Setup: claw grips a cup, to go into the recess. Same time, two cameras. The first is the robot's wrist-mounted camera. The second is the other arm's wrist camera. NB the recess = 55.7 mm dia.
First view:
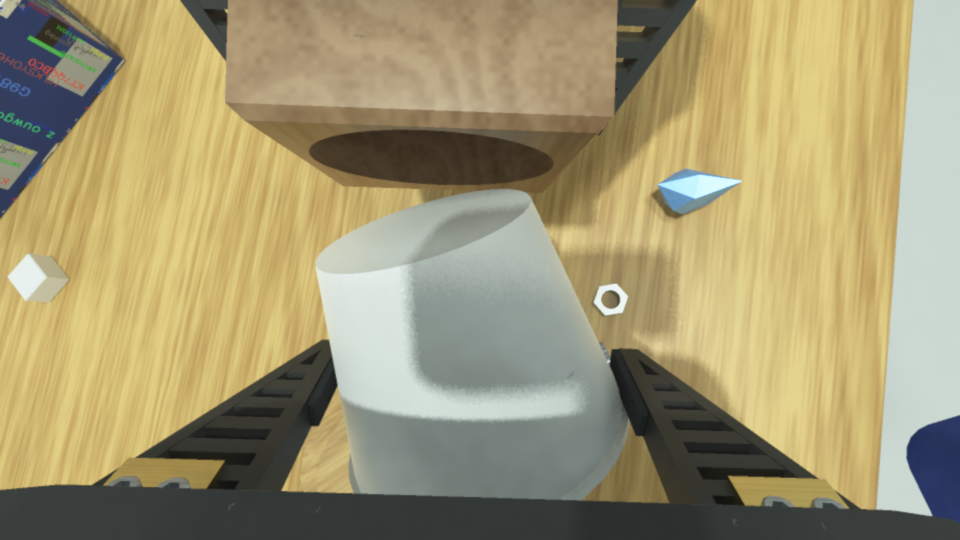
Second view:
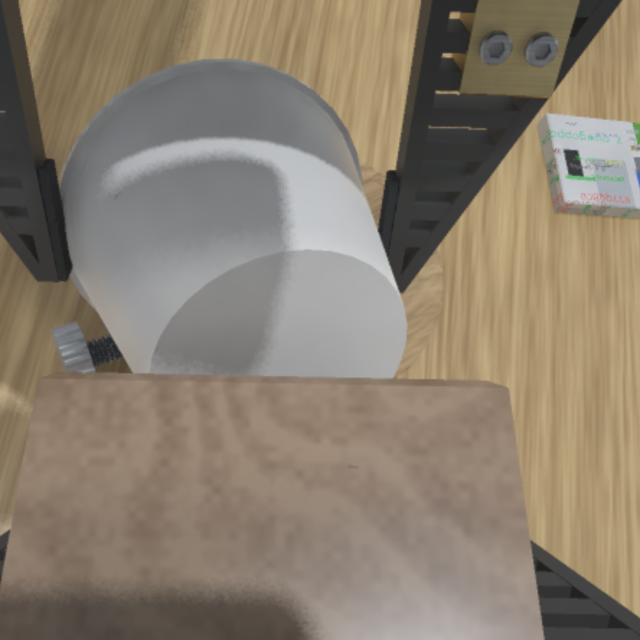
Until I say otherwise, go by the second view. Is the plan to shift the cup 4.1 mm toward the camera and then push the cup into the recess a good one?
No. That move goes the wrong way. Tilt the cup's rear end 17 deg right and 21 deg toward the camera, pivoting on its leading end. Move the cup 4.1 mm away from the camera. Then push it straight in.
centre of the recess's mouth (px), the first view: [434, 164]
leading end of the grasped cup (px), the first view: [423, 225]
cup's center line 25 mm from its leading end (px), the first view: [454, 321]
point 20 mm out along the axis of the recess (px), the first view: [431, 249]
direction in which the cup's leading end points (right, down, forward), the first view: [-0.26, -0.90, -0.35]
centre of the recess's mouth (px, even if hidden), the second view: [272, 449]
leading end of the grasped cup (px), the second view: [282, 366]
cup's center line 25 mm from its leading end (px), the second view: [248, 291]
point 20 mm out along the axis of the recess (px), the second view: [274, 352]
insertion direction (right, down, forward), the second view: [-0.02, 0.90, -0.43]
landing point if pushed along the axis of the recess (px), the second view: [281, 441]
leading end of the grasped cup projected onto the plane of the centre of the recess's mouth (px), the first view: [425, 159]
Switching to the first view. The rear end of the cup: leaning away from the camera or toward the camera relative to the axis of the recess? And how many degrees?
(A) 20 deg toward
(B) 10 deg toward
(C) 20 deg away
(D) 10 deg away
C
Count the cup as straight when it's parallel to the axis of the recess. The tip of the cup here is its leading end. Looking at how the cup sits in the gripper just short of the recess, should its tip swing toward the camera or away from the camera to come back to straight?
Its tip should swing 20° away from the camera.
